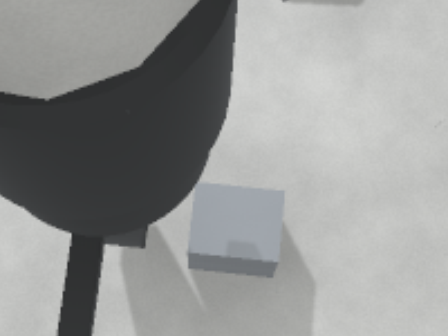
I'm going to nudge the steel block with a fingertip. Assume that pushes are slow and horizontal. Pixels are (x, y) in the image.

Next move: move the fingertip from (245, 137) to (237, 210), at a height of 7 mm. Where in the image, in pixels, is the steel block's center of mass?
(235, 231)

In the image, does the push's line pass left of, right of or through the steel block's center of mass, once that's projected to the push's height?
Through it

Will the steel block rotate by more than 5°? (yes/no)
no
